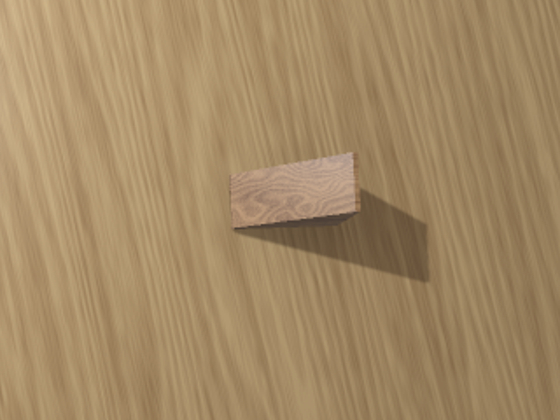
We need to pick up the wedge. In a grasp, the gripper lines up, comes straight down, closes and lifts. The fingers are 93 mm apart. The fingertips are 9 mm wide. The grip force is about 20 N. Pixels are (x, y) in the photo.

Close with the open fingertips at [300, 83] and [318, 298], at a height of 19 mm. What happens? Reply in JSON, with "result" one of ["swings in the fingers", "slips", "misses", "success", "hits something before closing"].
{"result": "success"}
